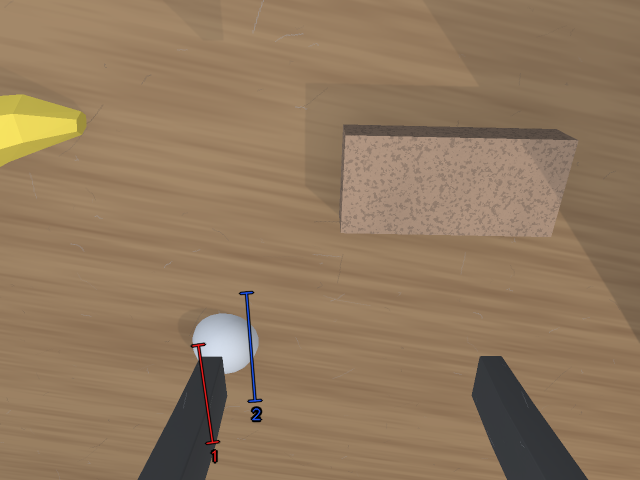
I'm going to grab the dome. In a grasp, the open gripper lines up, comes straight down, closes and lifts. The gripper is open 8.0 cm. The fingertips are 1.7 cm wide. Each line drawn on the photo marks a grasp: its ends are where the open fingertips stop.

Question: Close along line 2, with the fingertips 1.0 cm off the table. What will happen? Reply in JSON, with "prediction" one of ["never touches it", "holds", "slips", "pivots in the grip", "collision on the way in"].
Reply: {"prediction": "slips"}
